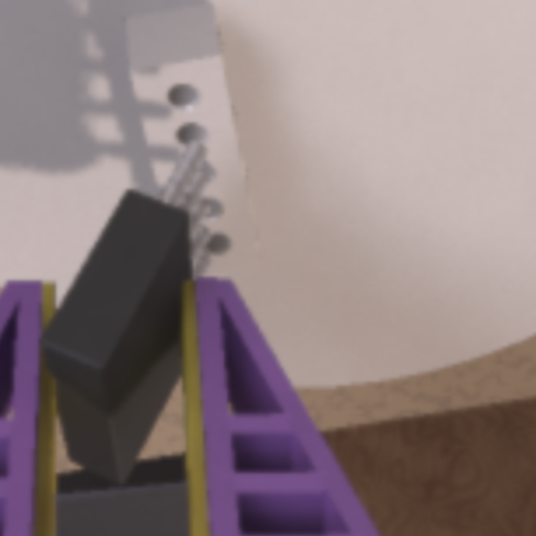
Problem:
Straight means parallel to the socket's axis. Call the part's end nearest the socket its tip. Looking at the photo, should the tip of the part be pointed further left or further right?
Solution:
It should be pointed further left.
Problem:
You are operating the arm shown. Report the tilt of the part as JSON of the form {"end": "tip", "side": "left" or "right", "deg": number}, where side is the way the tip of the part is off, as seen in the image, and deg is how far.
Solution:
{"end": "tip", "side": "right", "deg": 31}
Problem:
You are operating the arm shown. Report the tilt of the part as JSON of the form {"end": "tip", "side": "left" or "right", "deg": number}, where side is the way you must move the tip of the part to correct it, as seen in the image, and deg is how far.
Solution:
{"end": "tip", "side": "left", "deg": 31}
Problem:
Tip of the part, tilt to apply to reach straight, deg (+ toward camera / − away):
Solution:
-14°
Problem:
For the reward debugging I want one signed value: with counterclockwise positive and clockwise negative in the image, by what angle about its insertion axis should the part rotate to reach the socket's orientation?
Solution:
10°
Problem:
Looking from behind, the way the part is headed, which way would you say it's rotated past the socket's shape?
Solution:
Clockwise.
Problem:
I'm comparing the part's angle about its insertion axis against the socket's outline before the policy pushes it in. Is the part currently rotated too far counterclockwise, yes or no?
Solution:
No.
